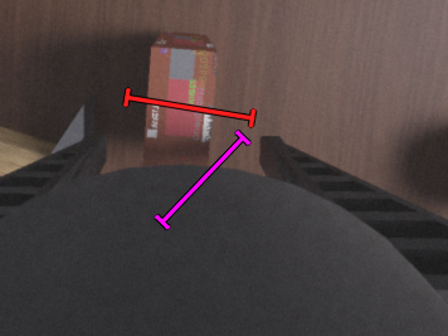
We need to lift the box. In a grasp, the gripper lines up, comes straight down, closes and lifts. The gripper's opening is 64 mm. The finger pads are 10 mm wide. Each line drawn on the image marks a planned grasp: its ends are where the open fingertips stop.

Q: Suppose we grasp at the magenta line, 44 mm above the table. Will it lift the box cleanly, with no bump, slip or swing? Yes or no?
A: No
